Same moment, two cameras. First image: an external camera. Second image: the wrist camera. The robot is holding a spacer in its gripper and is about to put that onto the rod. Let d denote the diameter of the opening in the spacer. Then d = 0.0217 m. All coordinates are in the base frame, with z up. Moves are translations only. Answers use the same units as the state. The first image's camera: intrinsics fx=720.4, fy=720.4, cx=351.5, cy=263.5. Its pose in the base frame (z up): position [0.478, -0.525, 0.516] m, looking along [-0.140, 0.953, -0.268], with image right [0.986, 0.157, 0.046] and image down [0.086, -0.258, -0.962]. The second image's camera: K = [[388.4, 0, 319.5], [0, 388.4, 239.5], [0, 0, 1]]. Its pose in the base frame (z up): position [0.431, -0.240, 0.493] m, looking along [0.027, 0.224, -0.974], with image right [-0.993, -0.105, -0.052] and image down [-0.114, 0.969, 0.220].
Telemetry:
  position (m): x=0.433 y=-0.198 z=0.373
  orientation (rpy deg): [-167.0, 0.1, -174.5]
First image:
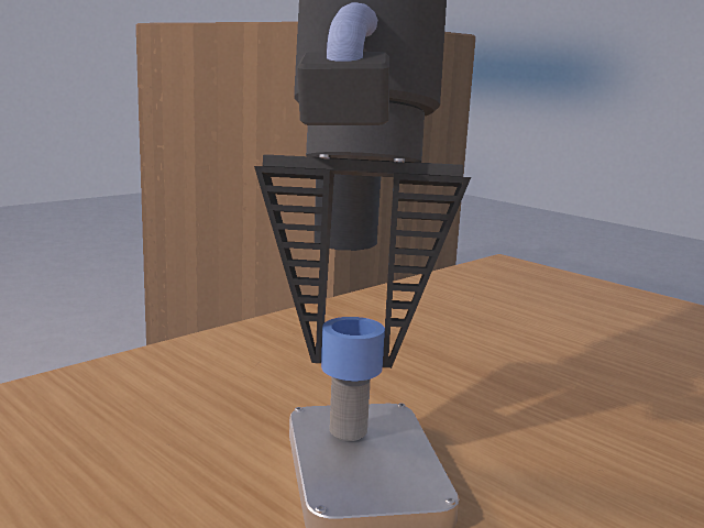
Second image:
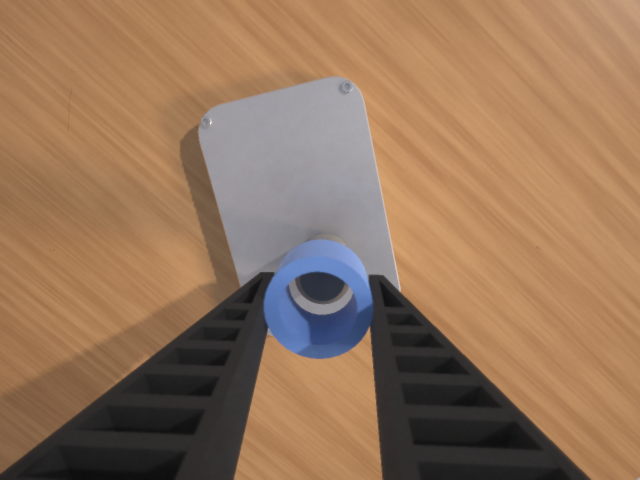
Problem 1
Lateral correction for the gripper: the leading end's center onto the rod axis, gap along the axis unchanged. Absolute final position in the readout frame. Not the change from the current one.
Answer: x=0.433 y=-0.198 z=0.373
